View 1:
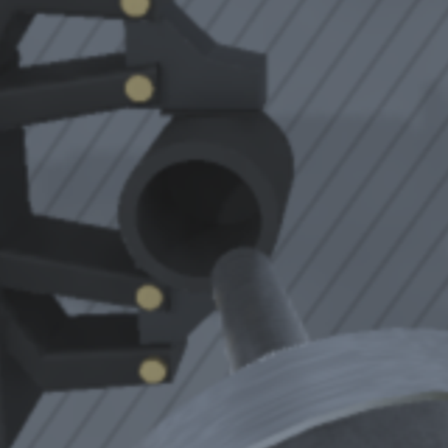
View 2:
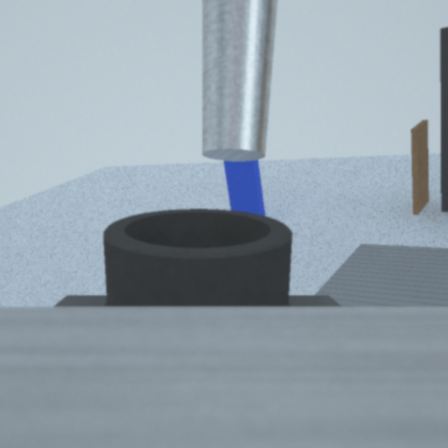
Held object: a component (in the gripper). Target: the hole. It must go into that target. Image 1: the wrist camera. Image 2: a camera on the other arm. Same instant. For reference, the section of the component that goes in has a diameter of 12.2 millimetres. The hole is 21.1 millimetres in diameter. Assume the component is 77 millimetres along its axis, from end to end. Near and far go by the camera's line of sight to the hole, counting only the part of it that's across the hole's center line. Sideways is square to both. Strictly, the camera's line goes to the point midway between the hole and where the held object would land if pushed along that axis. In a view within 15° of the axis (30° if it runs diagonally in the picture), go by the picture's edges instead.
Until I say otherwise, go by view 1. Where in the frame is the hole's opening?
(198, 219)
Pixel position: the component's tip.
(242, 275)
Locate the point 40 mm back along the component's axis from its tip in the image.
(295, 428)
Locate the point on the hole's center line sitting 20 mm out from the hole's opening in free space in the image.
(173, 273)
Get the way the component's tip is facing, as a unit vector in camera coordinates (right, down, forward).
[-0.30, -0.27, 0.92]
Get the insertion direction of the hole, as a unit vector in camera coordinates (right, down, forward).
[0.00, -0.24, 0.97]
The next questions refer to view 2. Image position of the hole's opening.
(197, 227)
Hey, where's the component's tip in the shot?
(233, 155)
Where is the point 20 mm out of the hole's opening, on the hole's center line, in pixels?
(197, 81)
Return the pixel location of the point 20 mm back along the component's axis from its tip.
(238, 24)
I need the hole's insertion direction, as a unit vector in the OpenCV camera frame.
[0.00, 0.95, 0.32]
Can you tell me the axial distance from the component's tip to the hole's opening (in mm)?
9 mm
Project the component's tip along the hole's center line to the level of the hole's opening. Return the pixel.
(232, 214)
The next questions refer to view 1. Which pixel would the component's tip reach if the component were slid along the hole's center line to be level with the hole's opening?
(250, 250)
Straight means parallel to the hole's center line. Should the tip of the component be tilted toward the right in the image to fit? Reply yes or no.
yes
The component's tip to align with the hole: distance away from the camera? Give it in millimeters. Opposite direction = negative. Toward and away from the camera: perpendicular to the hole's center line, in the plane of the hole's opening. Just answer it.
-2
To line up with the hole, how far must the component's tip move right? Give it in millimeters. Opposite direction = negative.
-10
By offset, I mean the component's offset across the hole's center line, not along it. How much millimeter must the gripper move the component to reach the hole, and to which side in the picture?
10 mm to the left
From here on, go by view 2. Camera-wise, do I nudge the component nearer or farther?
nearer
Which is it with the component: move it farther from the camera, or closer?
Move it closer to the camera, 9 mm.
